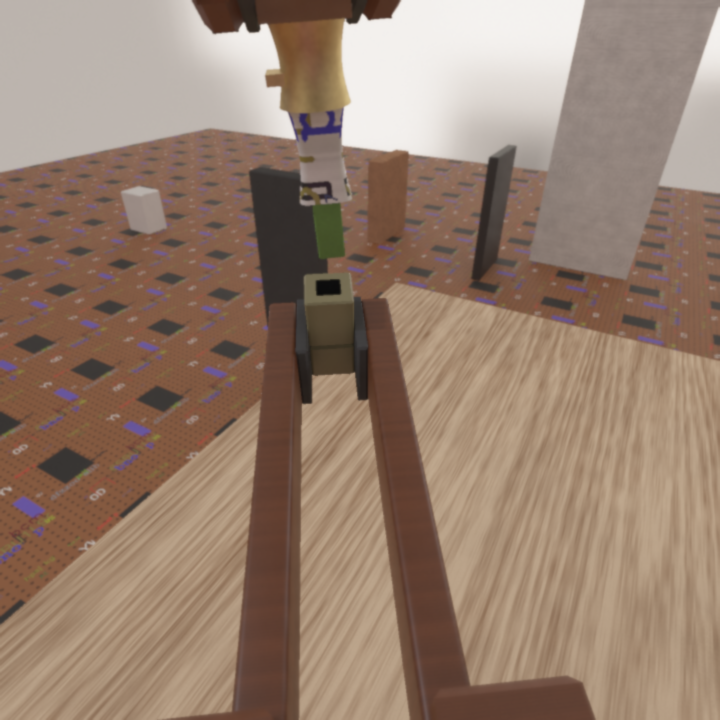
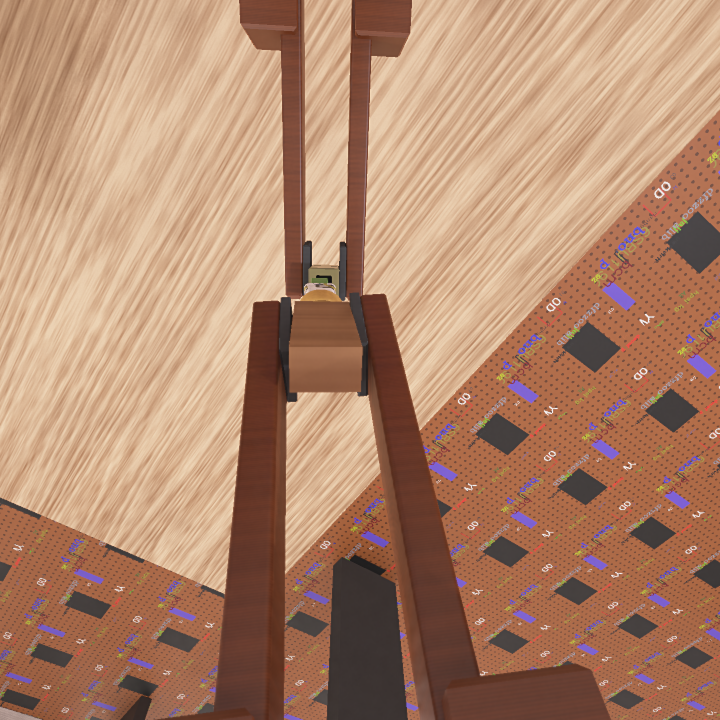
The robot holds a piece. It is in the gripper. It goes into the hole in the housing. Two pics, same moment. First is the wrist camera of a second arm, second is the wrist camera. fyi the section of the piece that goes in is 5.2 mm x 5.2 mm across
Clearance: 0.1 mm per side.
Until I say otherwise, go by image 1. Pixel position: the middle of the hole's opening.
x=328, y=287
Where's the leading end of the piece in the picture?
x=332, y=251
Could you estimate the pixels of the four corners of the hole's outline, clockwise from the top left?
x=315, y=279, x=340, y=278, x=341, y=294, x=315, y=296
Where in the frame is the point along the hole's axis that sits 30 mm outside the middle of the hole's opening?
x=319, y=147
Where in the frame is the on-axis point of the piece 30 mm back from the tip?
x=313, y=83
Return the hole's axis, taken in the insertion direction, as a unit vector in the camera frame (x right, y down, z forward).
[-0.01, 0.67, 0.74]
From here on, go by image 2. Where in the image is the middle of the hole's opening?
x=323, y=283
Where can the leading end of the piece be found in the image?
x=319, y=285
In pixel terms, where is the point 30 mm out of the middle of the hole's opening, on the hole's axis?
x=320, y=292
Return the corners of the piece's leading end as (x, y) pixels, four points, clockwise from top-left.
x=311, y=277, x=327, y=277, x=327, y=293, x=311, y=293
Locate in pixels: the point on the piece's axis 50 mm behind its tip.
x=322, y=333
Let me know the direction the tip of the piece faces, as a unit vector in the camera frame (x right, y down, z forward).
[-0.11, -0.36, 0.93]
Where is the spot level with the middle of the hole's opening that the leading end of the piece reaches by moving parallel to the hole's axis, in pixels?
x=320, y=283
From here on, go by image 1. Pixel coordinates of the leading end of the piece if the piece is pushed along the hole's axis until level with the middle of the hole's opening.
x=333, y=287
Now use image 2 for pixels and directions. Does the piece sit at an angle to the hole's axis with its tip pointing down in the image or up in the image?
Up
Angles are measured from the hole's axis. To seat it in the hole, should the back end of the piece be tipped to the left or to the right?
left
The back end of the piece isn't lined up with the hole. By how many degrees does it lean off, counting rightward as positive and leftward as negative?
+3°
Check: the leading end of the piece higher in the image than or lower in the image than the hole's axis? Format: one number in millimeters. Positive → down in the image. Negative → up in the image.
0.0
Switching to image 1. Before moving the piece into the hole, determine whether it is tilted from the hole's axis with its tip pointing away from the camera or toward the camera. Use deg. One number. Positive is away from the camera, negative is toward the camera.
-7
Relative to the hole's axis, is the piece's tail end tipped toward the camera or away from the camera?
Away
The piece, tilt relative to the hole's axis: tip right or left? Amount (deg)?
Right, 3°
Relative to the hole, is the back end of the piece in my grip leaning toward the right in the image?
No
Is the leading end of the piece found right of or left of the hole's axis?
Right
